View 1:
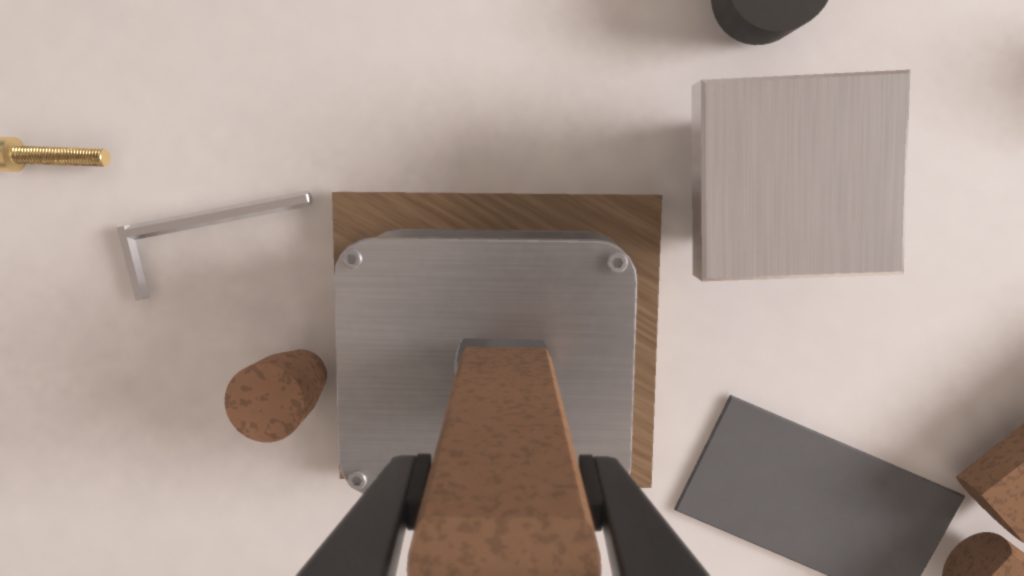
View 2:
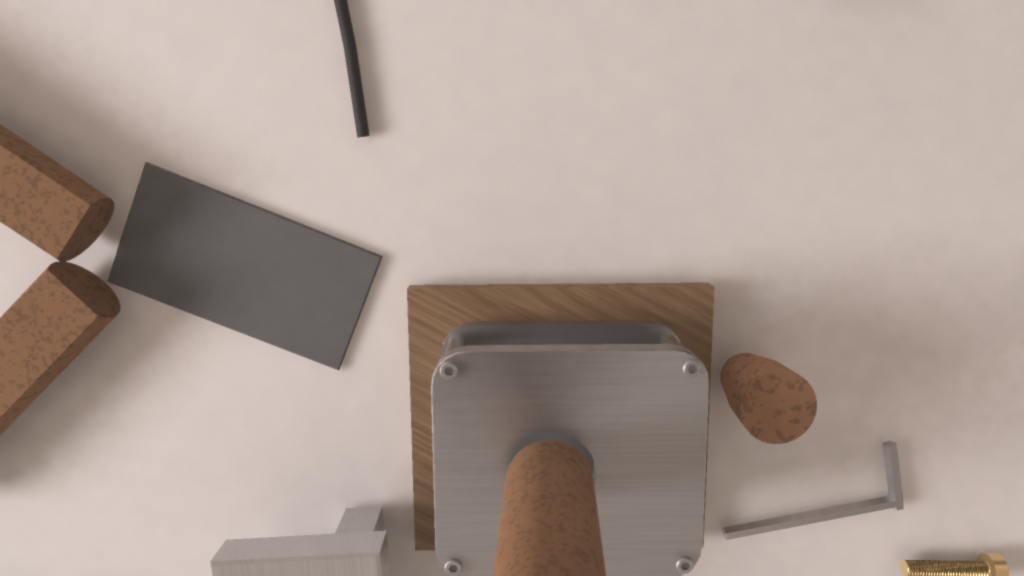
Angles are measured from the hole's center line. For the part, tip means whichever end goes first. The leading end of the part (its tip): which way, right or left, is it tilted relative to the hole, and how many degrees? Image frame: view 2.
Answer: Right, 3°
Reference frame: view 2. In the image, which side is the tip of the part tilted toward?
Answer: Right
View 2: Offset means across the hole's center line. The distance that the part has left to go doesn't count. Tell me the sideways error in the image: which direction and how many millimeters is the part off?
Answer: Left, 1.1 mm
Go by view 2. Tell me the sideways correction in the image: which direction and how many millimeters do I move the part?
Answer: Right, 1.1 mm
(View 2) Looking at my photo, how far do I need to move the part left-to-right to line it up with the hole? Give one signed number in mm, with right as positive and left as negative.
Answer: +1.1 mm
